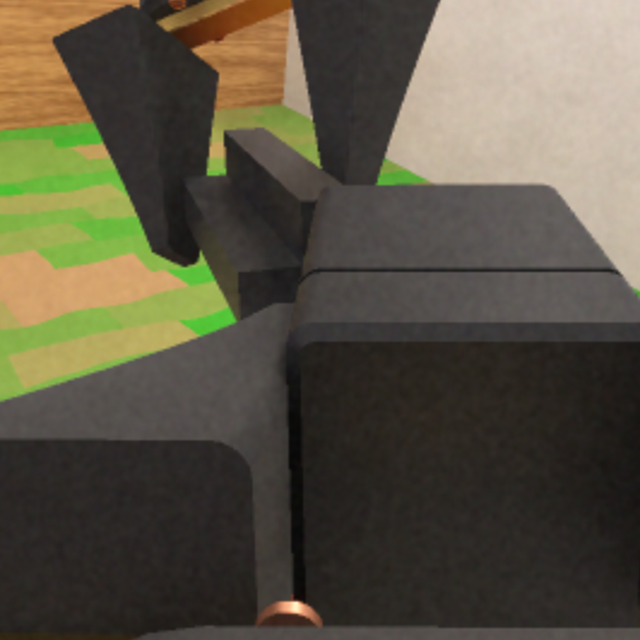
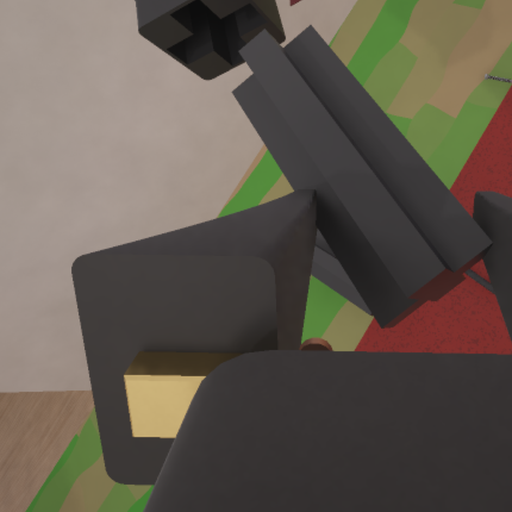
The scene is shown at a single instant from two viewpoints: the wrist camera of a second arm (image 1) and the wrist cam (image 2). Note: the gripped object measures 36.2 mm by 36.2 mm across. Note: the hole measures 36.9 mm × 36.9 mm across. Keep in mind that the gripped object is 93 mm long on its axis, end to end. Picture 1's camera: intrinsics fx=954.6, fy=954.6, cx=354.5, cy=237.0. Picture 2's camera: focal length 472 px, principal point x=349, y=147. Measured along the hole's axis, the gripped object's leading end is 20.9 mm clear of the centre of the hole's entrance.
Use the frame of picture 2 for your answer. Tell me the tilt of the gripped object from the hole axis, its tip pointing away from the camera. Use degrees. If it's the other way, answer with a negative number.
6
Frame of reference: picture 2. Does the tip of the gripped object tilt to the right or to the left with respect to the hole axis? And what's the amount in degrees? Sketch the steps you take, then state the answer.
Tip at x=278, y=65
50 mm back along its center line: x=353, y=168
If it were straight, that would be at x=311, y=192
The difference has a component of 45.3 px to the right
At about 3.22 px/mm, that's 45.3 / 3.22 = 14.1 mm
Its rear end leans asin(14.1 / 50) = 16° that way, so its tip points to the left
So: left, 16°
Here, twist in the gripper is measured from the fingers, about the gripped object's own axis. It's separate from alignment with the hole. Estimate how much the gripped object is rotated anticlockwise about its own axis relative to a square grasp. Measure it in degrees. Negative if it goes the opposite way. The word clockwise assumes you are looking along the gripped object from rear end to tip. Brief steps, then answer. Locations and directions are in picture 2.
Across its tip, its midline runs from x=240, y=98 to x=317, y=32
Square in the fingers, that would run from x=232, y=87 to x=322, y=45
So it's rolled about 24° anticlockwise
So: 24
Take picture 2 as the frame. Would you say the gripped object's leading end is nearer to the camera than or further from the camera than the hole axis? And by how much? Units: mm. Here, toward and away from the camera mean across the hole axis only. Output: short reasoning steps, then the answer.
Picture 2: tip at x=278, y=65, hole at x=217, y=35
Picture 1: tip at x=332, y=291, hole at x=436, y=299
Let g be the gap along the axis, d the offset away from picture 2's camera, and s the offset to the right in picture 2
s ≈ 19.1 mm
In picture 2 it looks 13.1 mm out along the axis: 0.74 g + 0.67 d - 0.05 s = 13.1
In picture 1 it looks 5.2 mm out along the axis: 0.36 g - 0.91 d - 0.23 s = 5.2
Solving: g = 21.0 mm, d = -2.2 mm
So: nearer, 2.2 mm
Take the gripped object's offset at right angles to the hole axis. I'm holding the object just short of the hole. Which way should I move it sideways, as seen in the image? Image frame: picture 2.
Left.
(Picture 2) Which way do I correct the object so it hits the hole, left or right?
left
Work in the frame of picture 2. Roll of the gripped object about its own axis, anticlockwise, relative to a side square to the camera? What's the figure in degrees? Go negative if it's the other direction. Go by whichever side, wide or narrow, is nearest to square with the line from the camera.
7
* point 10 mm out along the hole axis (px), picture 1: x=432, y=279
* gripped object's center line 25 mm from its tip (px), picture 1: x=302, y=256
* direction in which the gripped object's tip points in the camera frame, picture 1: [0.28, 0.25, -0.93]
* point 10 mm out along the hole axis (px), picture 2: x=221, y=56
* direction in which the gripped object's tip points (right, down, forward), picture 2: [-0.53, -0.71, 0.46]
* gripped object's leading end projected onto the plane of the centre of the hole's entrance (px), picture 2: x=267, y=22
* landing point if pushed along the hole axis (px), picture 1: x=328, y=333
